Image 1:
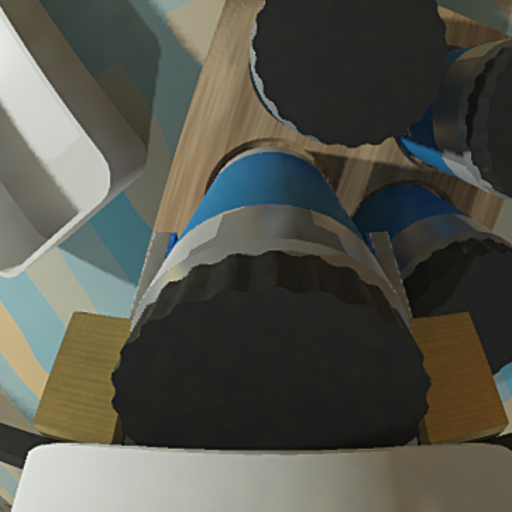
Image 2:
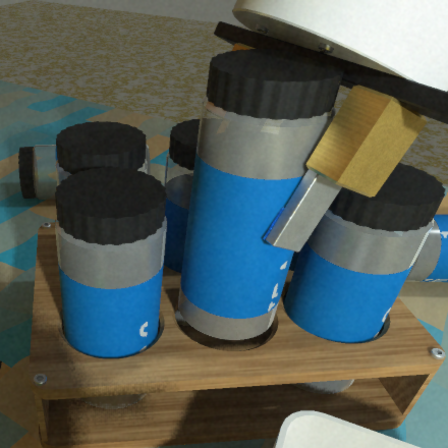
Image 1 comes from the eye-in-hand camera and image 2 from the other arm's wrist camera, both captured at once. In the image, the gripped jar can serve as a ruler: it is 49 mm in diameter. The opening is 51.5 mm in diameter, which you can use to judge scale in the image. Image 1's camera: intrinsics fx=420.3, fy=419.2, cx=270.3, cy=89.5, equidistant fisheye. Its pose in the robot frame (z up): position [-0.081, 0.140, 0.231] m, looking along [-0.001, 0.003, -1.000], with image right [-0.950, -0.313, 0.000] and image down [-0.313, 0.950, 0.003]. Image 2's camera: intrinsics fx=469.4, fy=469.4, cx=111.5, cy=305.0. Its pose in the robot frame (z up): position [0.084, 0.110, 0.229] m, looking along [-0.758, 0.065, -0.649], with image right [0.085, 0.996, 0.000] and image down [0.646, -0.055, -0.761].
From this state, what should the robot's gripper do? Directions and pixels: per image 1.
It's lined up and straight, so slide it straight in.

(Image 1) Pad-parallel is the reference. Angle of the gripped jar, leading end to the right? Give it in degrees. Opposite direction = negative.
0.0
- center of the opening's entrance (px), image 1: (271, 204)
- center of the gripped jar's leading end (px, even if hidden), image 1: (270, 205)
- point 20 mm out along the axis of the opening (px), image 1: (271, 219)
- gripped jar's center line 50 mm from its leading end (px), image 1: (270, 252)
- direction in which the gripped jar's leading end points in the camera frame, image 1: [0.00, 0.00, 1.00]
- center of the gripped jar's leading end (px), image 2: (224, 309)
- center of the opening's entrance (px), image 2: (224, 313)
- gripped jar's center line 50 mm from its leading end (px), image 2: (241, 226)
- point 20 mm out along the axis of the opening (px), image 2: (230, 283)
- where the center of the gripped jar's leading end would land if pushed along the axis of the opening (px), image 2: (223, 313)
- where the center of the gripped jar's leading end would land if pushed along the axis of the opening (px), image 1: (270, 203)
